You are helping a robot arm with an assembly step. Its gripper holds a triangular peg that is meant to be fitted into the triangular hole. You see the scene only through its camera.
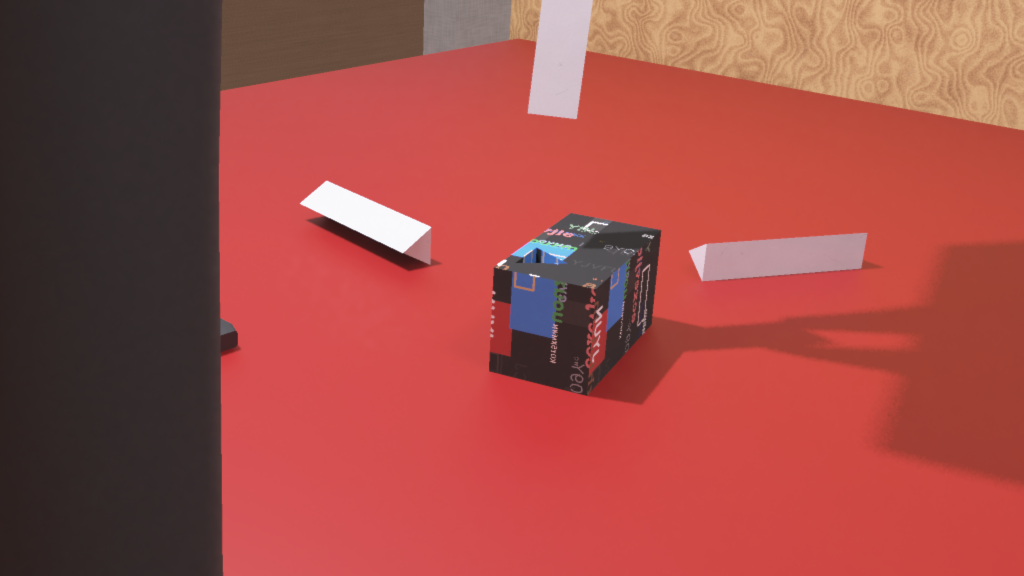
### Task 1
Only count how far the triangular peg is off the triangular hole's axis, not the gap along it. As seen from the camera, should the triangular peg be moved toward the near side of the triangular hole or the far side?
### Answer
near

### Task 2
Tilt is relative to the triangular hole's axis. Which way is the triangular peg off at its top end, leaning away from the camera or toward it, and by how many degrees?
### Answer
Away from the camera, 10°

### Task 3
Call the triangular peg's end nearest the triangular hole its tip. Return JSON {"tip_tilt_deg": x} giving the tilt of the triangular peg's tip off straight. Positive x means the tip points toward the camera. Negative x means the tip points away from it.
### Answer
{"tip_tilt_deg": 10}

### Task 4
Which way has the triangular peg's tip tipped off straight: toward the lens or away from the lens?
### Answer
Toward the lens, by 10°.

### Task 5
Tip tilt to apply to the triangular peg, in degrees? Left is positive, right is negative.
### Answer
-4°

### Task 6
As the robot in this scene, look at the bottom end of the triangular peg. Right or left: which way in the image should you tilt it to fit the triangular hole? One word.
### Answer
right

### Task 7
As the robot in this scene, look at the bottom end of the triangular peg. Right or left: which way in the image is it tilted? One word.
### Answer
left
